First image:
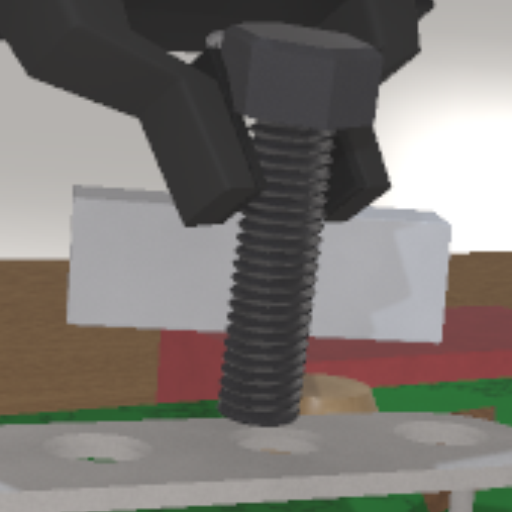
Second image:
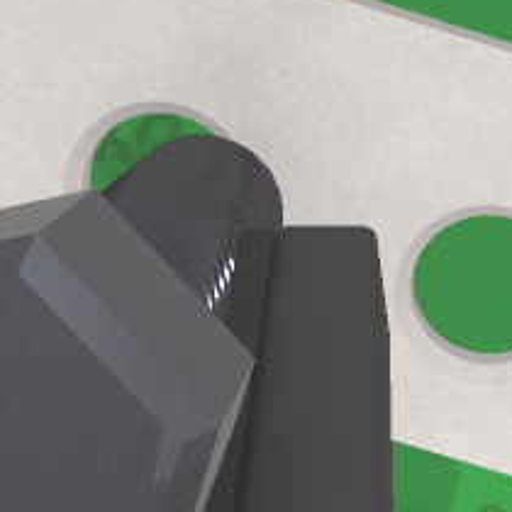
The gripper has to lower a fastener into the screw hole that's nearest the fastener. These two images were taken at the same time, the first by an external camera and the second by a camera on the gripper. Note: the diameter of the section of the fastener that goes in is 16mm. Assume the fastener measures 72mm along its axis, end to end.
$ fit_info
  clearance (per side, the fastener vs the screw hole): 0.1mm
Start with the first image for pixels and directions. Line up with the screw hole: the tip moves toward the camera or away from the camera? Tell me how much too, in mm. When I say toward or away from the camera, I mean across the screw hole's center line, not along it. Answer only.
4 mm away

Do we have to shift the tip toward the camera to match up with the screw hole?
no

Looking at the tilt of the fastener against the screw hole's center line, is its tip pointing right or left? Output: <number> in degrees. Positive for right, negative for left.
-2.7

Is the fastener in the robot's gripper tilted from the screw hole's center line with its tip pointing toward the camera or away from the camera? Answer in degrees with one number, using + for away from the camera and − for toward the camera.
6.1

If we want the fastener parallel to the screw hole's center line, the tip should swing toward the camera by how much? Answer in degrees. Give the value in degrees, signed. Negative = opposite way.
6.1

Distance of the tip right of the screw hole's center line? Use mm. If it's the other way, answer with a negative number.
-4
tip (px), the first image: (257, 413)
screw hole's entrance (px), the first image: (279, 439)
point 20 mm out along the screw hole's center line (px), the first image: (286, 338)
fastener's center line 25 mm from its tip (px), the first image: (273, 287)
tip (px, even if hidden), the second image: (203, 211)
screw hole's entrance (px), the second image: (157, 194)
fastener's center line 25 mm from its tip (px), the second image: (146, 275)
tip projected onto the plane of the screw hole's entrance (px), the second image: (216, 192)
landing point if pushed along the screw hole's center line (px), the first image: (255, 443)
